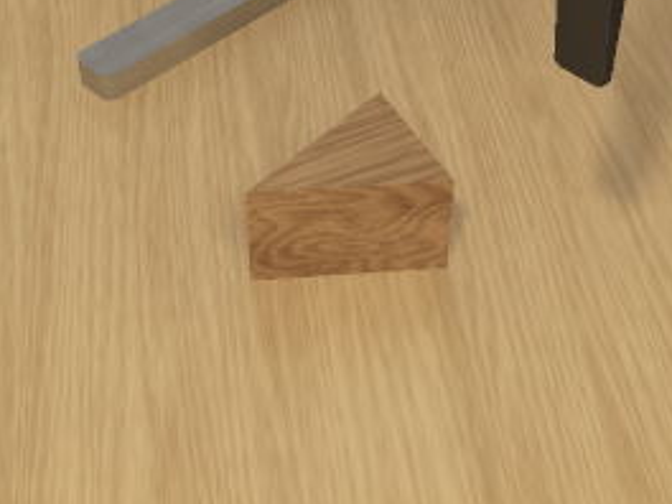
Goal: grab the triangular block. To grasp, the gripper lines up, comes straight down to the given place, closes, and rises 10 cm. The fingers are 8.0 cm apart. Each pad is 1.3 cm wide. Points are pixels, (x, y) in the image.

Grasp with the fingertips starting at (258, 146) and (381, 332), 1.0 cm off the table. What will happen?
It's held firmly, and lifts cleanly.
